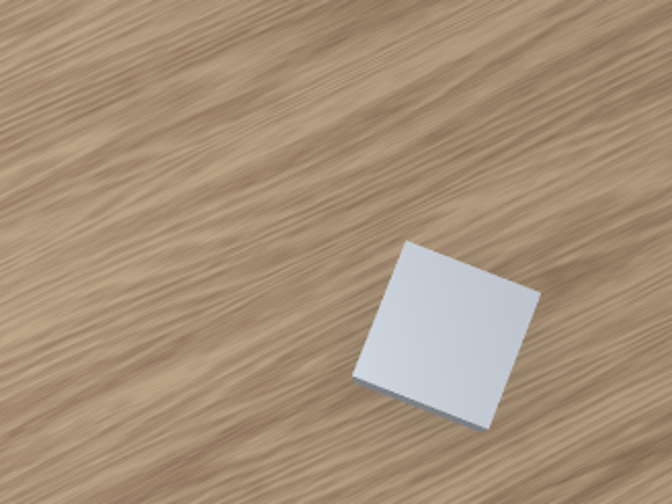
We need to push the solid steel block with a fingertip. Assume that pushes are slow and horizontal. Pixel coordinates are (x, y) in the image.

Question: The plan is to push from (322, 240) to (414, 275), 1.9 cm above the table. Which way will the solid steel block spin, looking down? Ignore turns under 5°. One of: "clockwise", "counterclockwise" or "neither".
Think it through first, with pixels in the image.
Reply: In the image, it goes mostly right.
The center of mass is at (444, 339).
The push's line passes above the center of mass.
Pushing right, above the center of mass, turns it clockwise.
Answer: clockwise
